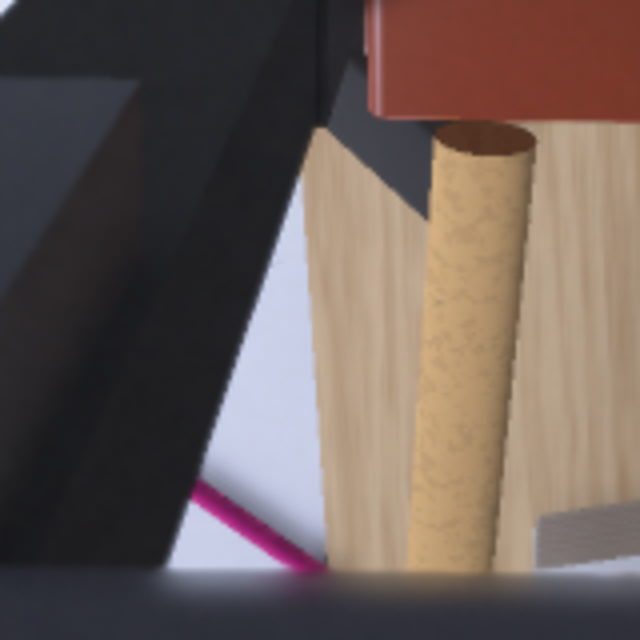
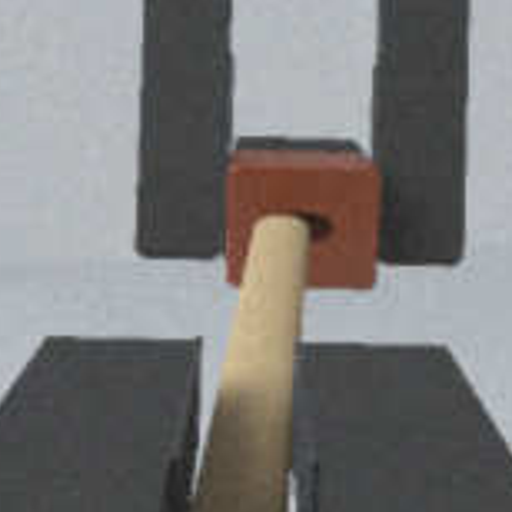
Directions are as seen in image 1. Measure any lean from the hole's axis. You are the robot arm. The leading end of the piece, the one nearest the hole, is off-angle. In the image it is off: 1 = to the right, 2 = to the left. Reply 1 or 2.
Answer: 1

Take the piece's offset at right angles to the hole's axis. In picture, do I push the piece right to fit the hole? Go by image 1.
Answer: Yes

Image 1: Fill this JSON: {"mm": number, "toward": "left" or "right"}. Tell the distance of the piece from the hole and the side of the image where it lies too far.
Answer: {"mm": 3.2, "toward": "left"}

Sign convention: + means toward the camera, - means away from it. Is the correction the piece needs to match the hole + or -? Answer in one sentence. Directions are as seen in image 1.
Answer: The correction is -.

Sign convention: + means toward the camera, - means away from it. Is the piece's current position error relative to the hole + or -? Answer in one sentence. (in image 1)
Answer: The error is +.

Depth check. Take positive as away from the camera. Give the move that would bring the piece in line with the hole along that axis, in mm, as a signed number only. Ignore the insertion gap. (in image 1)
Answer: +1.1

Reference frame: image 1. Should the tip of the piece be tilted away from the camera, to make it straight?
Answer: Yes

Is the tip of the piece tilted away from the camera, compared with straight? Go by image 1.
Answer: No
